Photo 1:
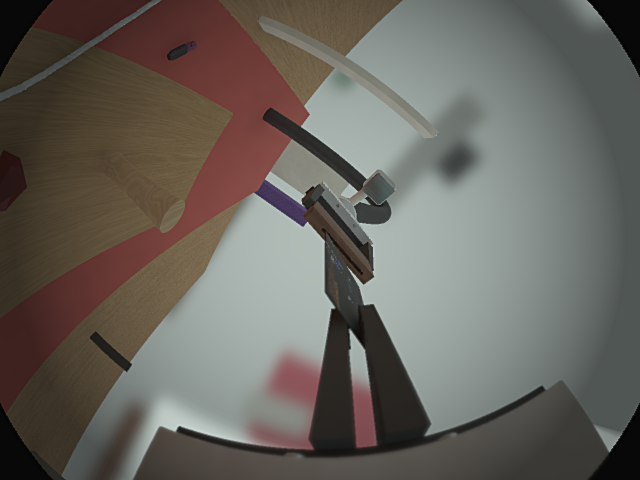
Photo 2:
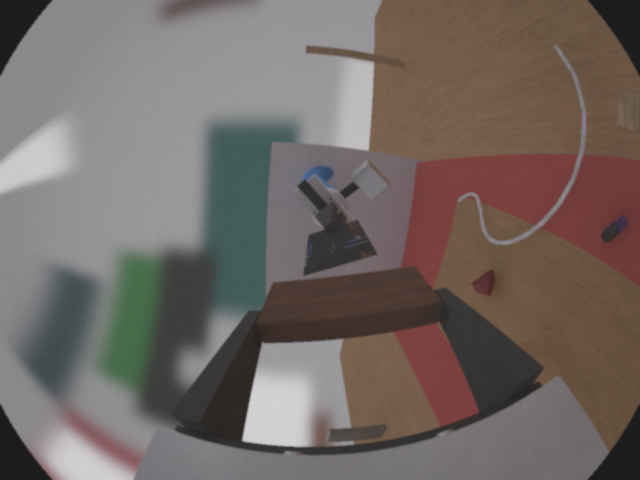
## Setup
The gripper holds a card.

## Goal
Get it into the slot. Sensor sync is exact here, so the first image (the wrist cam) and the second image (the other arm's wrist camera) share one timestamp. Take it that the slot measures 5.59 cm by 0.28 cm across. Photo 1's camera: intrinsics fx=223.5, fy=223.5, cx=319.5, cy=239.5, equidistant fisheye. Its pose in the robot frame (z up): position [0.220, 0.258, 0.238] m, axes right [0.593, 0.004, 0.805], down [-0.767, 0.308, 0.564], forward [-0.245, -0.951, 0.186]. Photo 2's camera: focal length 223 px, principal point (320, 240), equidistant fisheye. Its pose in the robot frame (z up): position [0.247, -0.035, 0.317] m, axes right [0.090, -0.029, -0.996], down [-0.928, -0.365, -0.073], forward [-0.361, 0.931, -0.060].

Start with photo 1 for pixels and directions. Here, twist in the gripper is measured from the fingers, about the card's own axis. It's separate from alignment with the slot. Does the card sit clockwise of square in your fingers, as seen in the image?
No
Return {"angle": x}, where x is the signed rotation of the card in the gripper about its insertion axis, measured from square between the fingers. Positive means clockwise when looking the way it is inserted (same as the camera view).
{"angle": -23}
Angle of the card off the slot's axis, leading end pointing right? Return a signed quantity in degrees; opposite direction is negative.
-2
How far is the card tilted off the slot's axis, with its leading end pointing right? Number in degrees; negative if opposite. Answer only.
-2
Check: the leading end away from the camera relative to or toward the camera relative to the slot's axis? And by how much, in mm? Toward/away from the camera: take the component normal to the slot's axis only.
2 mm toward
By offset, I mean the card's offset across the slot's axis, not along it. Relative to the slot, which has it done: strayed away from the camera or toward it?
toward
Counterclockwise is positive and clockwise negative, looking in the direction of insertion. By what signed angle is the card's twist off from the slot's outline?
-10°
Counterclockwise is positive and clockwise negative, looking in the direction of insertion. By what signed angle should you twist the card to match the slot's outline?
+10°
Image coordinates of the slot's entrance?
(343, 252)
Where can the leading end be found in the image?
(343, 260)
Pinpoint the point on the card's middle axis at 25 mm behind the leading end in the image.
(345, 275)
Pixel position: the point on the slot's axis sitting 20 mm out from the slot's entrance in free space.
(344, 261)
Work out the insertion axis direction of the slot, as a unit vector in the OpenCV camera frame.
[0.06, -0.30, 0.95]
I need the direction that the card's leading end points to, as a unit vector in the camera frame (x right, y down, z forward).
[0.02, -0.30, 0.95]
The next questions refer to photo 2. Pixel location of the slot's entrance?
(338, 284)
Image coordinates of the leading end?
(340, 265)
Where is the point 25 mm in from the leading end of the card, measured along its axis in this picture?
(337, 250)
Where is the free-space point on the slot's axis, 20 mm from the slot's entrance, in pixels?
(336, 269)
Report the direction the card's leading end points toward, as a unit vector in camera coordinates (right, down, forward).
[0.00, 0.36, -0.93]
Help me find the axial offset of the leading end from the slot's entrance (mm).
24
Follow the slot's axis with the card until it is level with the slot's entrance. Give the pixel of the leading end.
(342, 282)
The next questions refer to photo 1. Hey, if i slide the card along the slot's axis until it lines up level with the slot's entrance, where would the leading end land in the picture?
(341, 250)
